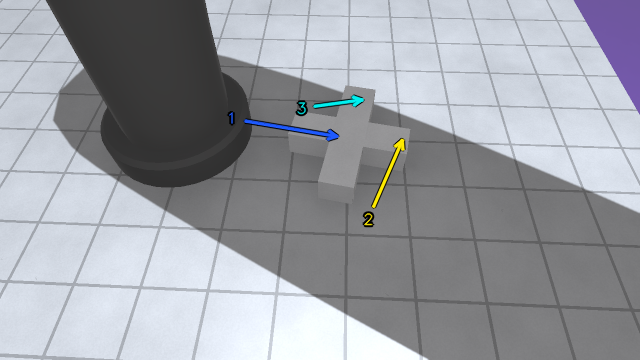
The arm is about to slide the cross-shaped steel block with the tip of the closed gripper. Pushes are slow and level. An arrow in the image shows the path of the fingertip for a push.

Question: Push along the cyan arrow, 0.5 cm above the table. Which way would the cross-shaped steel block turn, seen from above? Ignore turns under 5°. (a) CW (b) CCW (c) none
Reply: a
